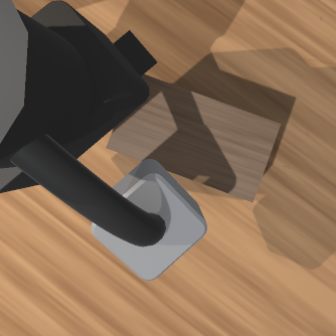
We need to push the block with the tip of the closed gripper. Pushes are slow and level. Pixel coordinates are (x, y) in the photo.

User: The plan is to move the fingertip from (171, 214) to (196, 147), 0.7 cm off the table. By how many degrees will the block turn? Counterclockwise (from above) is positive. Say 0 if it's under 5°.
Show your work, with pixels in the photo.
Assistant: In the photo, it goes mostly up.
The center of mass is at (197, 136).
The push's line passes through the center of mass.
Pushing up, through the center of mass, slides it with almost no turn.
Answer: 0
